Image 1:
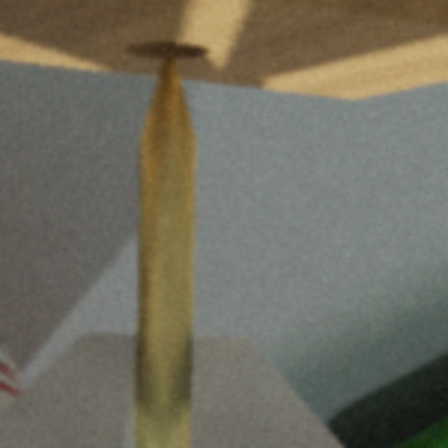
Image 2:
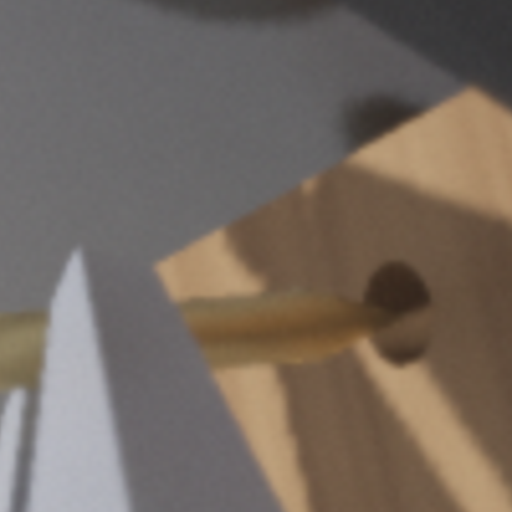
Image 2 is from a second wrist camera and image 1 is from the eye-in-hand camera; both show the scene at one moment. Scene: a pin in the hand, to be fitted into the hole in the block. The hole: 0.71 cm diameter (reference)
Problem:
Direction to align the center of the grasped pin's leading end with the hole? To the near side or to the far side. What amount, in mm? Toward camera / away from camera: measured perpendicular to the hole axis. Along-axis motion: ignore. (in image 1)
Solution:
0.2 mm to the far side
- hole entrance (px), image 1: (167, 50)
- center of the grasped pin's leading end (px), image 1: (169, 52)
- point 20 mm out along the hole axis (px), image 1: (163, 299)
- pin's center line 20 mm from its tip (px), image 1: (165, 301)
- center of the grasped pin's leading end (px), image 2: (395, 317)
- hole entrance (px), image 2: (397, 314)
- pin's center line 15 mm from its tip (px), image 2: (214, 333)
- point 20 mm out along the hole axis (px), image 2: (151, 335)
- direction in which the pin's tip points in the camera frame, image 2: [0.83, -0.01, 0.56]
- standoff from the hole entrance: 0.2 mm
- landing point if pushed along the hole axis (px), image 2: (397, 317)
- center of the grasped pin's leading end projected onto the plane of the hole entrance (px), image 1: (169, 50)
